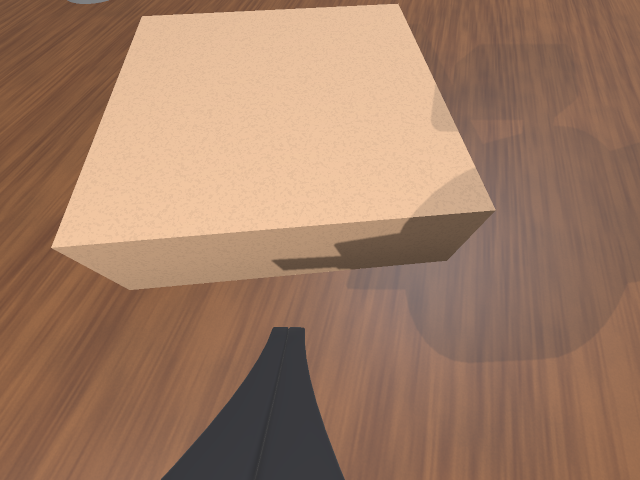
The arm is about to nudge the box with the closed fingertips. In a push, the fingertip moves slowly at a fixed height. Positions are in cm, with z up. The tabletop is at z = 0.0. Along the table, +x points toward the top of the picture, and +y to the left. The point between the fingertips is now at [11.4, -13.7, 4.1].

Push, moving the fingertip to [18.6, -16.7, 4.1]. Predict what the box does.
It slides, and turns counterclockwise by about 10° (seen from above).

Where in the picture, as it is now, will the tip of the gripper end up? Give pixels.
[357, 179]

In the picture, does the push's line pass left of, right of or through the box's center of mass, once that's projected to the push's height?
Right of it

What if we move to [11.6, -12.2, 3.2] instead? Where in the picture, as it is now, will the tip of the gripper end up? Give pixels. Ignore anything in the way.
[253, 329]
